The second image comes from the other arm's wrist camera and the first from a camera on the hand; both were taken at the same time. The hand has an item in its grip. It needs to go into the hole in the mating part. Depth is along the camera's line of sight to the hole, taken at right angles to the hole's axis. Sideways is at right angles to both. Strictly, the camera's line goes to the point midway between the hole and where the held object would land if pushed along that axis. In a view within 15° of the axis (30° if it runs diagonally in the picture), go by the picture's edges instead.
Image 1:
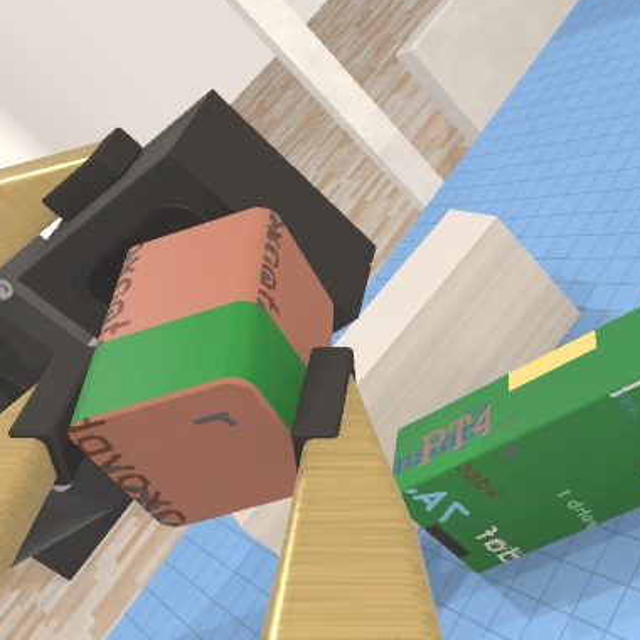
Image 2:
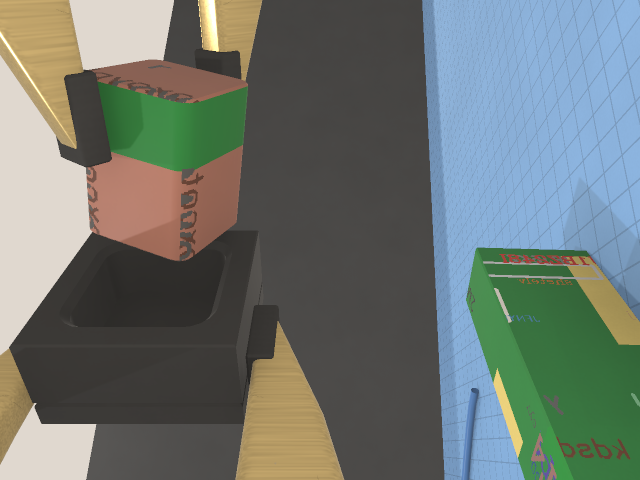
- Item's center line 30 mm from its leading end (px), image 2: x=168, y=105
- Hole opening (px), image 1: x=186, y=299

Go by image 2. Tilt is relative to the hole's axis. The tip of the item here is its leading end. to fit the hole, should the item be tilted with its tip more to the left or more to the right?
right

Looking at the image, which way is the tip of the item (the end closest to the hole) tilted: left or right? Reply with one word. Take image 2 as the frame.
left
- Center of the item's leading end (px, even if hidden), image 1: x=234, y=282
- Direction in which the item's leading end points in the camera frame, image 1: [-0.08, -0.64, 0.76]
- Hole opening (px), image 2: x=152, y=278
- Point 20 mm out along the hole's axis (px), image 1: x=146, y=378
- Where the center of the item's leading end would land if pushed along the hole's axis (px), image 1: x=243, y=262

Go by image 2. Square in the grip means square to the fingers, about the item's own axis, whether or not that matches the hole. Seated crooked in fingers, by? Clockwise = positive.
-19°

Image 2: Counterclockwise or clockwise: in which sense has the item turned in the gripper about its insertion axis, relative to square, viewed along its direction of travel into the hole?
Counterclockwise
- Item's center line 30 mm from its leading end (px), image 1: x=208, y=424
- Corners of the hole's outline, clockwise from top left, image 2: x=110, y=243, x=228, y=243, x=206, y=321, x=59, y=321
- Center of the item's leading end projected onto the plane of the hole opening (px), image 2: x=170, y=244

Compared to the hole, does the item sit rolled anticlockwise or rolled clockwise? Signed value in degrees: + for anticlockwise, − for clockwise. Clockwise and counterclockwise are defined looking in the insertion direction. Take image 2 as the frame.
-21

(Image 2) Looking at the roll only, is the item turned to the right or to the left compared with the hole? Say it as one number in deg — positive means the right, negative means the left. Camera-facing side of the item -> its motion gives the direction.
-21

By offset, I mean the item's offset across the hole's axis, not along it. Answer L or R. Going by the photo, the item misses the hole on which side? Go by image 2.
R
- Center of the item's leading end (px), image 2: x=167, y=225

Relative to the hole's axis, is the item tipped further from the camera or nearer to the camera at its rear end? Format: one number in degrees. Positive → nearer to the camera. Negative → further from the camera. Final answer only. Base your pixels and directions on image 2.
0

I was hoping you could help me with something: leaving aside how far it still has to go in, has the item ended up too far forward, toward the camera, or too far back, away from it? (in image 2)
back

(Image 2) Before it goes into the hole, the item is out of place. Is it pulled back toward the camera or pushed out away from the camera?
Pushed out
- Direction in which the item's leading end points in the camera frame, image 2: [-0.15, 0.87, 0.47]
